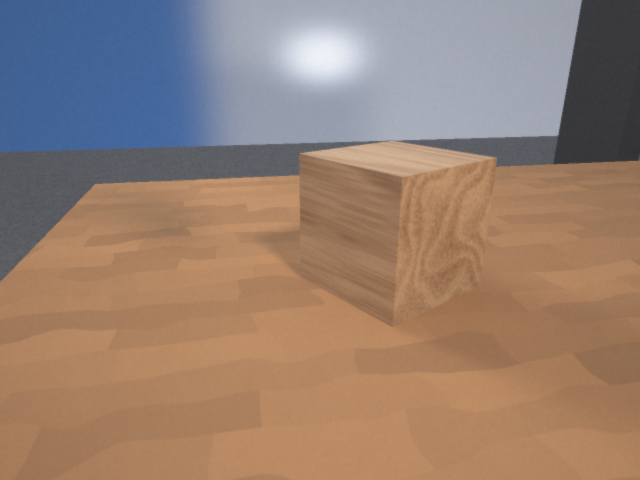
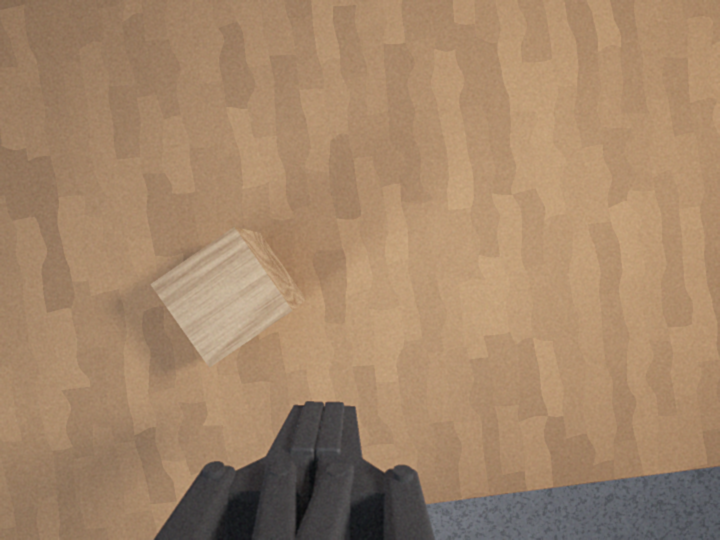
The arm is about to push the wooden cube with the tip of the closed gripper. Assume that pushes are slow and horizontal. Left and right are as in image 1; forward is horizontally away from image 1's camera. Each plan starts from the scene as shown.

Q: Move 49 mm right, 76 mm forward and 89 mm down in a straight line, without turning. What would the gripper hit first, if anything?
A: The wooden cube

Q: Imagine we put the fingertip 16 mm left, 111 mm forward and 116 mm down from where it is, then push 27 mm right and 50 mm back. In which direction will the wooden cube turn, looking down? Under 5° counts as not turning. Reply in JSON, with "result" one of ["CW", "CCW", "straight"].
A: {"result": "CCW"}

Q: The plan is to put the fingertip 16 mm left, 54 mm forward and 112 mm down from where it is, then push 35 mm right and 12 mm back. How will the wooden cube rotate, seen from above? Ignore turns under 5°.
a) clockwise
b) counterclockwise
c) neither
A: b
